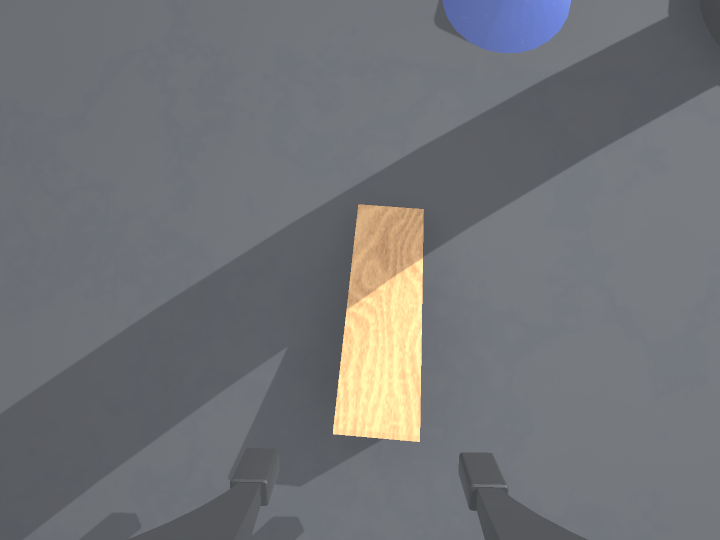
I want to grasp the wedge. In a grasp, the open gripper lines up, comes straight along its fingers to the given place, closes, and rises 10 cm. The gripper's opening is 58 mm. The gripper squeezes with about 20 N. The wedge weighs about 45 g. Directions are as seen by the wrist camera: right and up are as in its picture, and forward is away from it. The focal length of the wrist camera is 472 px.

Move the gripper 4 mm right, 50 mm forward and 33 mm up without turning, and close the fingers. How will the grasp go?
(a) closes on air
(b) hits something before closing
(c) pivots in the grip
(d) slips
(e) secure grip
e
